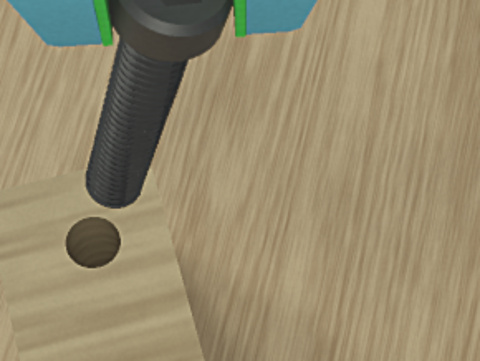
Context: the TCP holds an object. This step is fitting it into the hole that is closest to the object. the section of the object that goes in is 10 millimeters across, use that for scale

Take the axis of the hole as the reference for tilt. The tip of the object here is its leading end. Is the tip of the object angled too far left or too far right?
Too far left
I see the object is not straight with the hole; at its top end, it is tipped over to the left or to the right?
It is tipped to the right.
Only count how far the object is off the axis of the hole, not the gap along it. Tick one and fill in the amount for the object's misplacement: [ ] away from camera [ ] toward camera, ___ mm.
Toward camera, 7.8 mm
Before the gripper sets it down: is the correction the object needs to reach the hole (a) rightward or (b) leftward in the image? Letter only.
b
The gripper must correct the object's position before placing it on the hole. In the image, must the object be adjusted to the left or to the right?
To the left
